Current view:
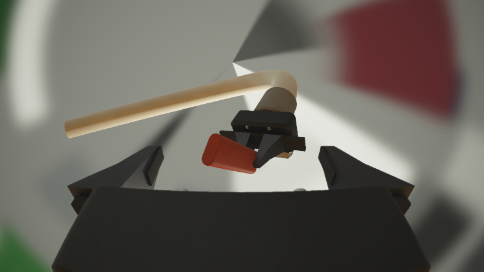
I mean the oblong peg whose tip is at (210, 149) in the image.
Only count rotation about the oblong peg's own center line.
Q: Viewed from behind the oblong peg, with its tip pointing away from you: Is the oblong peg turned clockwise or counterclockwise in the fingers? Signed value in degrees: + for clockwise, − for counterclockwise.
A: -12
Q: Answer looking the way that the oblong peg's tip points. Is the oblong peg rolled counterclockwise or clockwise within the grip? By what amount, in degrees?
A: 12° counterclockwise
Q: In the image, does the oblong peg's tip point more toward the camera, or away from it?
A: Toward
